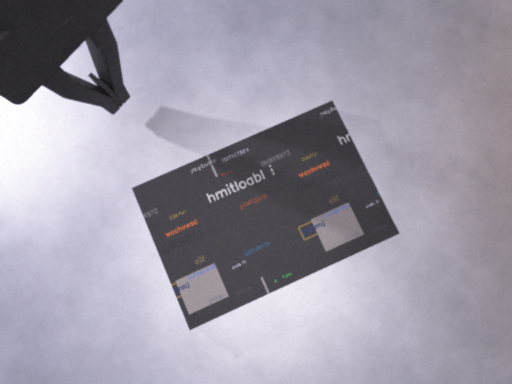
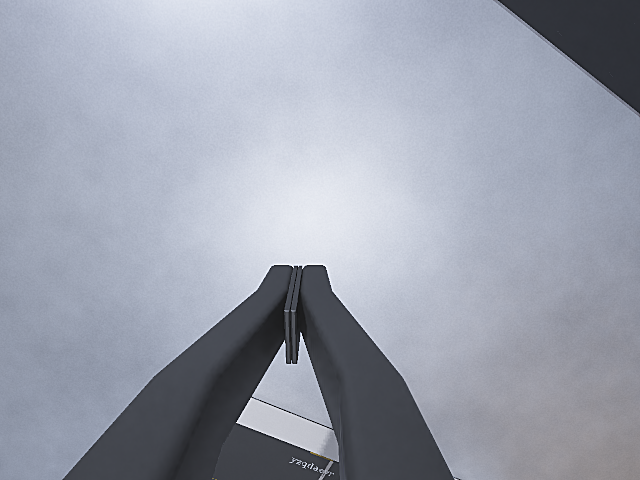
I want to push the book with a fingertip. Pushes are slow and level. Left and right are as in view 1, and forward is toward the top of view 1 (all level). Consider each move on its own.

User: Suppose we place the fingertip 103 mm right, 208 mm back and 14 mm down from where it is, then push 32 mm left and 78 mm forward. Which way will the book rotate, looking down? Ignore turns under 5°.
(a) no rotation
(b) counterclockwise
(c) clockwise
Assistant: c

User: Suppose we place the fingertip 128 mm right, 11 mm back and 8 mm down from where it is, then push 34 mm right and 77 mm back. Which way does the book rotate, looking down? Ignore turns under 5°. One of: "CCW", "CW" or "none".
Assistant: CW

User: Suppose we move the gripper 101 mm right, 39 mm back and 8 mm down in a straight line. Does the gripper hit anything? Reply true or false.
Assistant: true

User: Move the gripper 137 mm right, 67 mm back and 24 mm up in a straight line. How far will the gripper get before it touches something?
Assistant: All the way

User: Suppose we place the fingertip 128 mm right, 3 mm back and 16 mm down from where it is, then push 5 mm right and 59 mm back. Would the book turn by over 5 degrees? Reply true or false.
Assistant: false

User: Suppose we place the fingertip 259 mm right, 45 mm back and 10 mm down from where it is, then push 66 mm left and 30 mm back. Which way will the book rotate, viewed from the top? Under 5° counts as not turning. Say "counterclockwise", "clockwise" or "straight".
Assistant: straight

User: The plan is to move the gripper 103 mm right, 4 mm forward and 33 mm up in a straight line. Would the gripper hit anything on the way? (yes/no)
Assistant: no

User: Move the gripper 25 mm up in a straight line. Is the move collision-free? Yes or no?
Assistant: Yes
